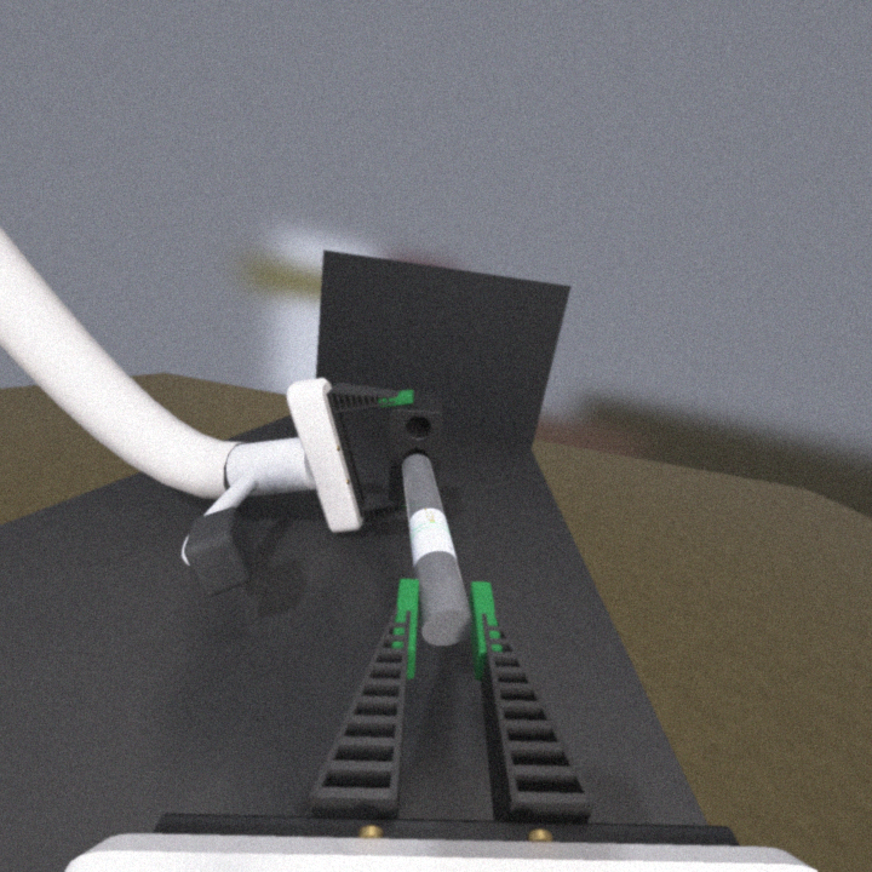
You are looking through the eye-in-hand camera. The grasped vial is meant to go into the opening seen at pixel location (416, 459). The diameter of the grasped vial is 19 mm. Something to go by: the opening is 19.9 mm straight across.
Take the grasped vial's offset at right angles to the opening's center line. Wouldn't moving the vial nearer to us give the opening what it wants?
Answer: No
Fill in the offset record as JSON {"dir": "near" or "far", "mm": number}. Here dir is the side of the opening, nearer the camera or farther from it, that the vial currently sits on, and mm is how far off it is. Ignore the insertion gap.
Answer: {"dir": "near", "mm": 30}
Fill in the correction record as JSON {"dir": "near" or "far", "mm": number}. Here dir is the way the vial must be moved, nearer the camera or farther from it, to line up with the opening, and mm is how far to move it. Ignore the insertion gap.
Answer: {"dir": "far", "mm": 30}
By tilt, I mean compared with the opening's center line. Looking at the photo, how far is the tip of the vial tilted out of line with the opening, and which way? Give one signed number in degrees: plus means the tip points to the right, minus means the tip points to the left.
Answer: -8°
